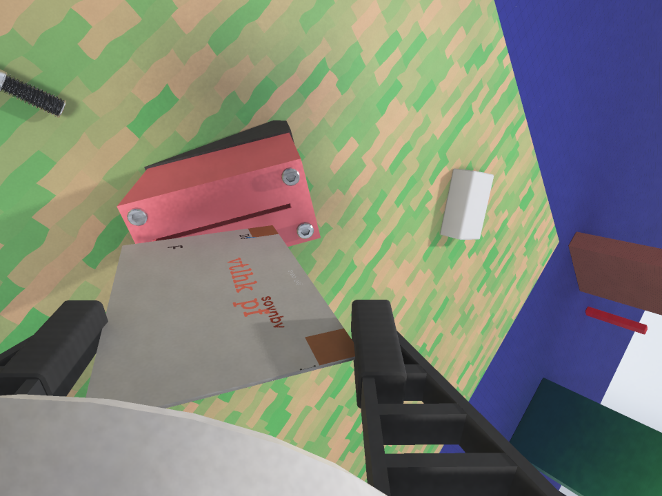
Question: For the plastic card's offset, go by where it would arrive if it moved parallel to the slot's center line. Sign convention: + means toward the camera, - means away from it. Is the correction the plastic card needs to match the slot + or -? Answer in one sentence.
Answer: The correction is +.
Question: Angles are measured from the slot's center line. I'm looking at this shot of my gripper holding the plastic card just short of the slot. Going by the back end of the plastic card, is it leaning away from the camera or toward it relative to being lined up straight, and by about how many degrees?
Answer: Toward the camera, 6°
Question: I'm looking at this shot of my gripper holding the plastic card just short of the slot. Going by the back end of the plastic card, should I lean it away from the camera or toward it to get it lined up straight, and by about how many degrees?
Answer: Away from the camera, 6°
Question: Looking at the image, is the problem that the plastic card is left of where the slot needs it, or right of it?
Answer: It's left of it.
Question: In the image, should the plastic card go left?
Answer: No
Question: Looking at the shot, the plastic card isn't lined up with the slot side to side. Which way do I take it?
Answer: Right
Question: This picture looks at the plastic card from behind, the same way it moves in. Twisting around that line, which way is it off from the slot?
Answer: Clockwise.
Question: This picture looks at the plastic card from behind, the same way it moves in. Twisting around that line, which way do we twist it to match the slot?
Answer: Counterclockwise.
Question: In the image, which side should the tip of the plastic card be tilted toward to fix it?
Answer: Right
